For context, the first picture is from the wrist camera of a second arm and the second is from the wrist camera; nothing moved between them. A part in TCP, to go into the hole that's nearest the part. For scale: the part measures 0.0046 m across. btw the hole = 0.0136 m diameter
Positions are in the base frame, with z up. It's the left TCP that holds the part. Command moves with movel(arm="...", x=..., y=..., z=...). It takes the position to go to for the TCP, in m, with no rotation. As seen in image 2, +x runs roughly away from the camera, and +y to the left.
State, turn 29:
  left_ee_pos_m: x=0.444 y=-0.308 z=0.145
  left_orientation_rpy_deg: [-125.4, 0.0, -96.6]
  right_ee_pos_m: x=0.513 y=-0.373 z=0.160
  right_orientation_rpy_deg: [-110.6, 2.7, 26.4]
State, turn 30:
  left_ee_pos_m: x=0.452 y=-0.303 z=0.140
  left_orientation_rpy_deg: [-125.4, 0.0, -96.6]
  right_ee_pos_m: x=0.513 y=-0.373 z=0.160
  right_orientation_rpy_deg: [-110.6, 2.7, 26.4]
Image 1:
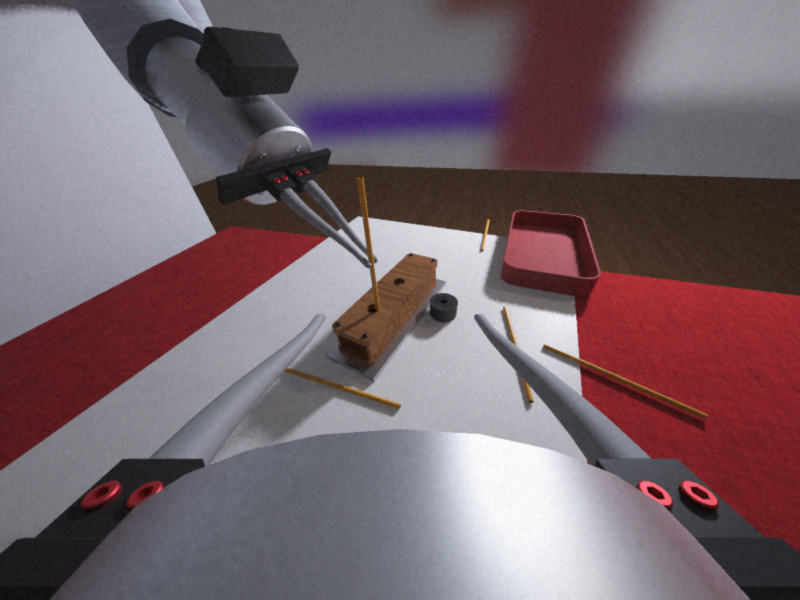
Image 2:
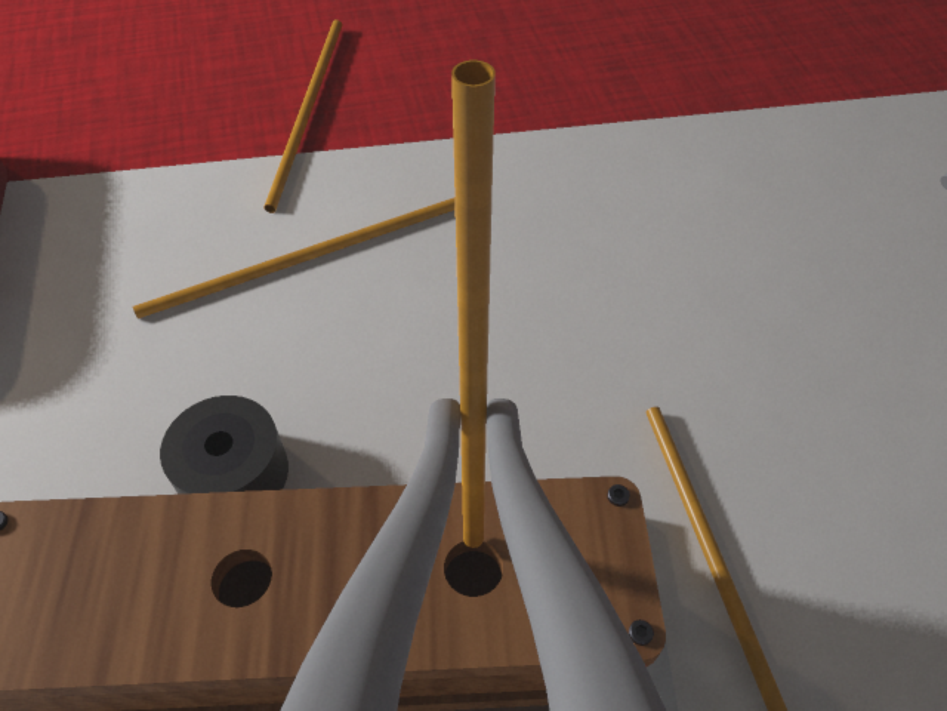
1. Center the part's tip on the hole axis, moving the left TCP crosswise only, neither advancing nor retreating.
movel(arm="left", x=0.446, y=-0.302, z=0.140)

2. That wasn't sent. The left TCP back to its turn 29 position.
movel(arm="left", x=0.444, y=-0.308, z=0.145)
